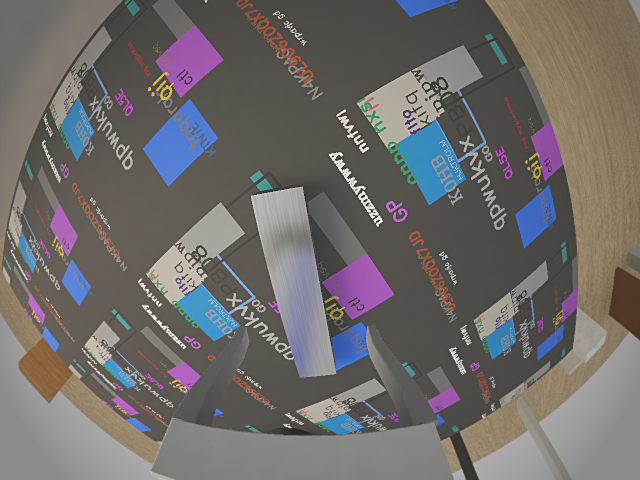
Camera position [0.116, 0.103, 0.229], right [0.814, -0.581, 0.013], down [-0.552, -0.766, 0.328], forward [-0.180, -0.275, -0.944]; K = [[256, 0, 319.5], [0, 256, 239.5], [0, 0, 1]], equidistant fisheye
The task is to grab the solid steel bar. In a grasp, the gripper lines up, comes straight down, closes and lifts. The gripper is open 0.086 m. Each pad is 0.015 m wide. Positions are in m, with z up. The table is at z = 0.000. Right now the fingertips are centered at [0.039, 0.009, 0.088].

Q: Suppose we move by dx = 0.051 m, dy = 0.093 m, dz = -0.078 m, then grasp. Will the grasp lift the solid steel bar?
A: No.

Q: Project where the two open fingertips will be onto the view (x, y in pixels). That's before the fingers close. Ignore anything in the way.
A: [244, 176] and [343, 172]
